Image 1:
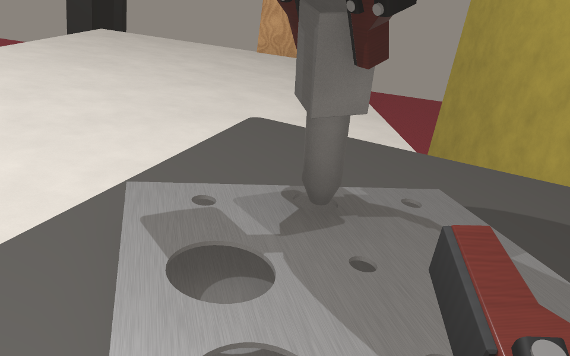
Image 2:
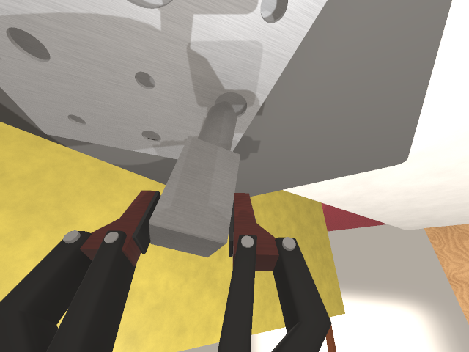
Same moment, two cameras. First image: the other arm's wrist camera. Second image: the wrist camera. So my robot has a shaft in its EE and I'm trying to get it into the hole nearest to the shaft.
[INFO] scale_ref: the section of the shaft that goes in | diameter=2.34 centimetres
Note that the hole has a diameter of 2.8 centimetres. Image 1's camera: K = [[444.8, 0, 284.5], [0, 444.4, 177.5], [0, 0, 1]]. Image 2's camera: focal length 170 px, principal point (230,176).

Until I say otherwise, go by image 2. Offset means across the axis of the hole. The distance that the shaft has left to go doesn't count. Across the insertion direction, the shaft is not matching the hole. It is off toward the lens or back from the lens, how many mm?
Toward the lens, 1.4 mm.
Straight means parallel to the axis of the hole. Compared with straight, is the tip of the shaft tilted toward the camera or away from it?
The tip is tilted 12° away from the camera.
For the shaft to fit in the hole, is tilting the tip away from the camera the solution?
No
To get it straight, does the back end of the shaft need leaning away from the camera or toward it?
Away from the camera
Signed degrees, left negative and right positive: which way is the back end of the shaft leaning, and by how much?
-7°
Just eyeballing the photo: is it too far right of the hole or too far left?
It's too far left.
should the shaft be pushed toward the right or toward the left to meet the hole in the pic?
toward the right
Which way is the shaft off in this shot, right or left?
It's off to the left.
